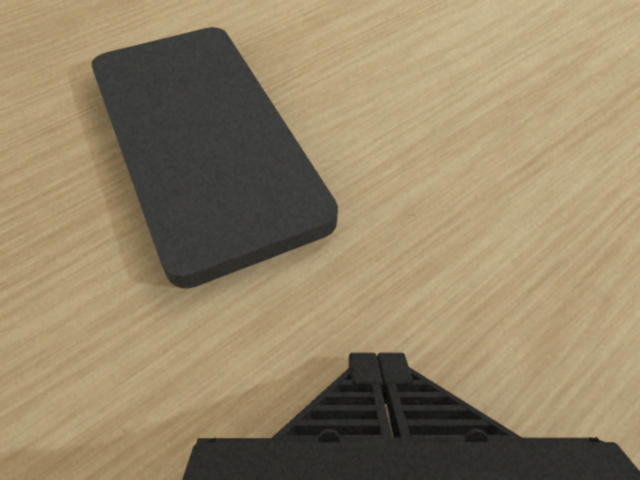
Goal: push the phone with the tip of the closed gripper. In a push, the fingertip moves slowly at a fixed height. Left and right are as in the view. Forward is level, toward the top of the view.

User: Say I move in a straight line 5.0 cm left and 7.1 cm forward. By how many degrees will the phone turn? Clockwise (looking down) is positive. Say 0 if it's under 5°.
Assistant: 0
